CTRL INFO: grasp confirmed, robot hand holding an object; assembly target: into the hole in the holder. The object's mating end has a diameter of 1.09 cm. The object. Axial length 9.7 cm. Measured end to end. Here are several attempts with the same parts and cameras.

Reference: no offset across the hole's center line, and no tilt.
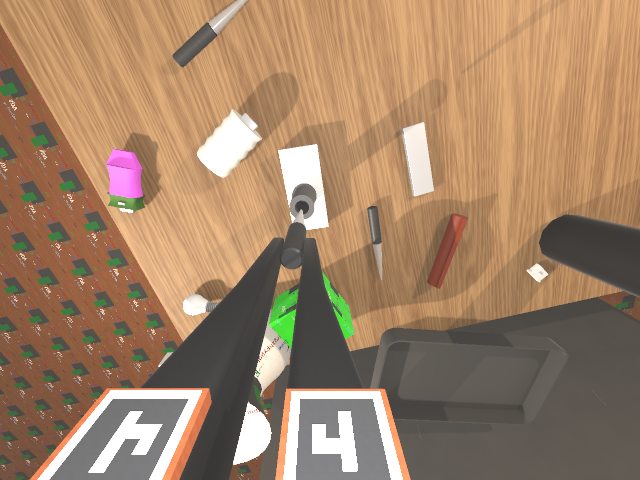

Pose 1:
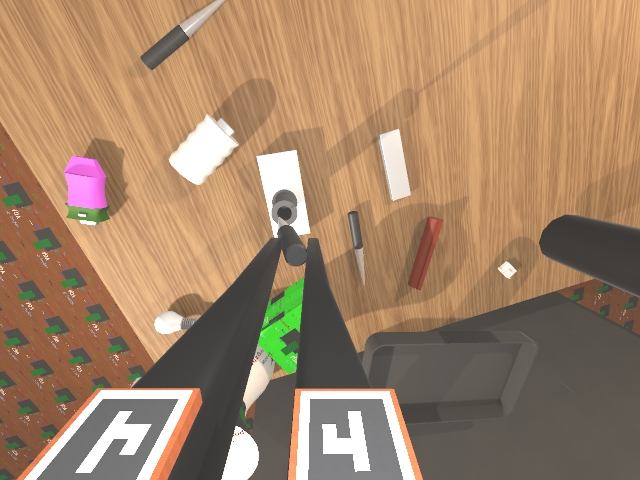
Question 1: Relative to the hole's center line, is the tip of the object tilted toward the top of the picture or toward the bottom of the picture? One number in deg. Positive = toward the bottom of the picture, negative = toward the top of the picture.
2.3
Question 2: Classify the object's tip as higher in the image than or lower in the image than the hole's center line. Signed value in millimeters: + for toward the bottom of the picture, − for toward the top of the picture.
2.6
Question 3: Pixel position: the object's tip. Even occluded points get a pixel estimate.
(279, 218)
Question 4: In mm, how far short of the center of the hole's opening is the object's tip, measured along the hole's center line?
Can't tell exactly from nearly end-on: roughly 0 to 16 mm. A look from the side would help.

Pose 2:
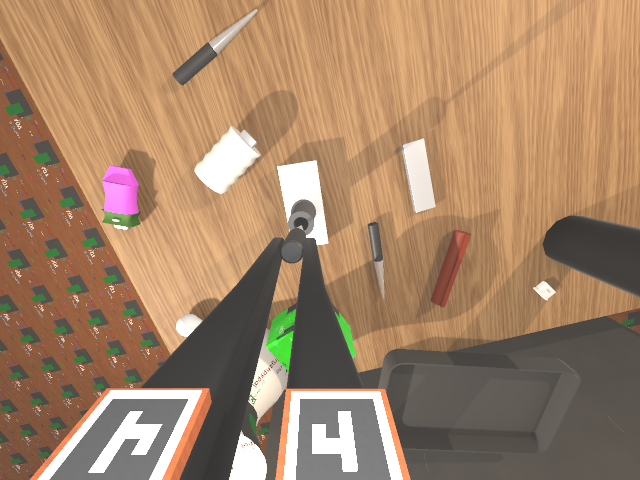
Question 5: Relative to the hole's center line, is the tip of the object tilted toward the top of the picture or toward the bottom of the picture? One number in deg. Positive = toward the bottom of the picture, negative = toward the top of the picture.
6.8
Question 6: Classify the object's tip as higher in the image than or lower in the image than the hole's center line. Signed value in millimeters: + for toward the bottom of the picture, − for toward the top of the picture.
2.0
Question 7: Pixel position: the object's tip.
(300, 226)
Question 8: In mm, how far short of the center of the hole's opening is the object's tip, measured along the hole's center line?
Can't tell exactly from nearly end-on: roughly 0 to 10 mm. A look from the side would help.

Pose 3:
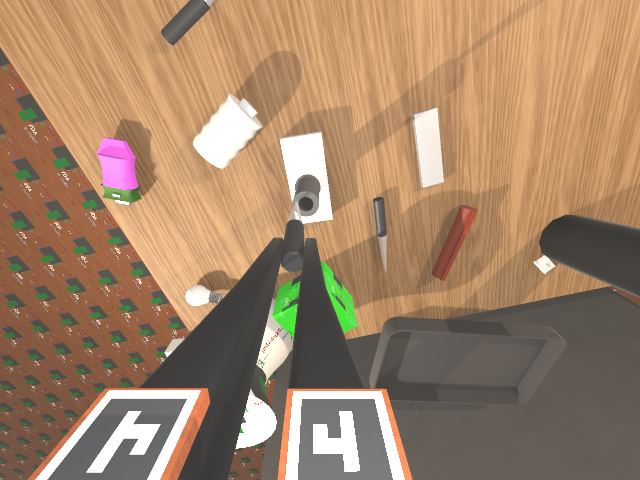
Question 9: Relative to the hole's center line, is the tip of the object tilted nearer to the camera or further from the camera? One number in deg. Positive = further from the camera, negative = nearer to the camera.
0.5
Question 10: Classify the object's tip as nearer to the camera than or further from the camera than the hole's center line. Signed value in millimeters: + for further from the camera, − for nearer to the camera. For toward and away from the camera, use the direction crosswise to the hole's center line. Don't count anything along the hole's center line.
-0.6
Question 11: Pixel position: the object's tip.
(296, 202)
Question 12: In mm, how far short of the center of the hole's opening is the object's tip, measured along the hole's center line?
Can't tell exactly at this size: roughly 0 to 11 mm. A closer look would settle it.

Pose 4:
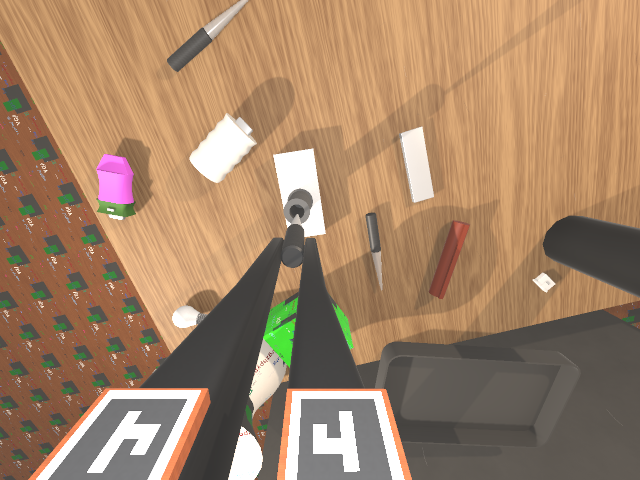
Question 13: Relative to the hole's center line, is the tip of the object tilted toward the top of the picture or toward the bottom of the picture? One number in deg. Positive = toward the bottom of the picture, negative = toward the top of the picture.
-0.2
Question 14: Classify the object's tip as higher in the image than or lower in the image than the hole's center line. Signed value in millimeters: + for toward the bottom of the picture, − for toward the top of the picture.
3.0
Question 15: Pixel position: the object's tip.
(297, 215)
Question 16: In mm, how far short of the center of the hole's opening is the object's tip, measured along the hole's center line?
Can't tell exactly from nearly end-on: roughly 0 to 10 mm. A look from the side would help.

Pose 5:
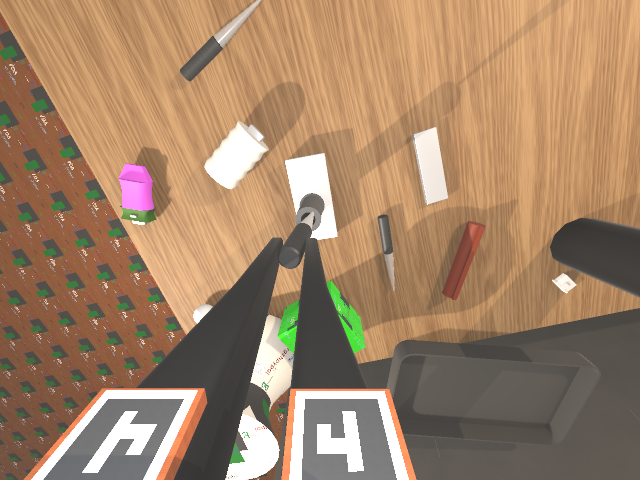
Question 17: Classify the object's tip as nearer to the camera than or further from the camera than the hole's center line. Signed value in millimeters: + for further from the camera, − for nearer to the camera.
-7.7
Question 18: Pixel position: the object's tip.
(312, 212)
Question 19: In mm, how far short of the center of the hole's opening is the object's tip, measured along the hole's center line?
Can't tell exactly at this size: roughly 0 to 12 mm. A closer look would settle it.

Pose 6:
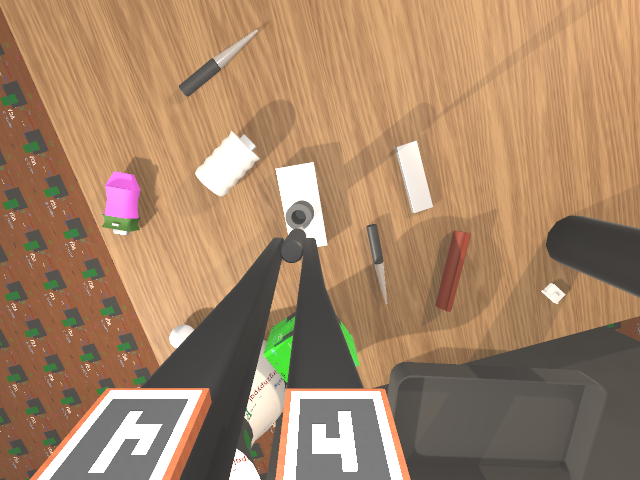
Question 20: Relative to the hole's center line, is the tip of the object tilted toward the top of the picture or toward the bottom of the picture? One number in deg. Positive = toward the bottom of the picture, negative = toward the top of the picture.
0.0
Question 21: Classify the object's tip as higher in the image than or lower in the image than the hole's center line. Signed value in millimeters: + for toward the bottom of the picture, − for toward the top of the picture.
8.8
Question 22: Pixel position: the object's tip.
(301, 227)
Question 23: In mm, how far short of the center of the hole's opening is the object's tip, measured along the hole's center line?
Can't tell exactly from nearly end-on: roughly 0 to 11 mm. A look from the side would help.

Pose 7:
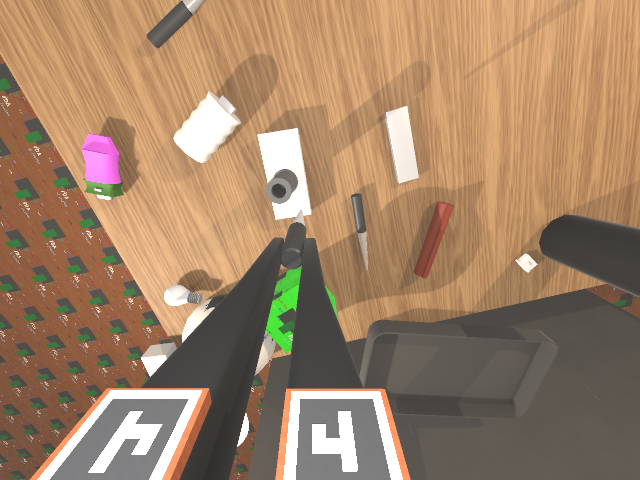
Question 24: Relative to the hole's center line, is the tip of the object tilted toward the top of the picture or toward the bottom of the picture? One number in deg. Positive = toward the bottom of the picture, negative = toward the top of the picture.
0.0
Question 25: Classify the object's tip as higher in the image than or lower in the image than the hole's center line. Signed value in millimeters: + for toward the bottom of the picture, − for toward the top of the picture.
14.9
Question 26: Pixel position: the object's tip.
(301, 210)
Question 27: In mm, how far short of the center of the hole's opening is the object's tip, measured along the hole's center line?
Can't tell exactly from nearly end-on: roughly 0 to 21 mm. A look from the side would help.
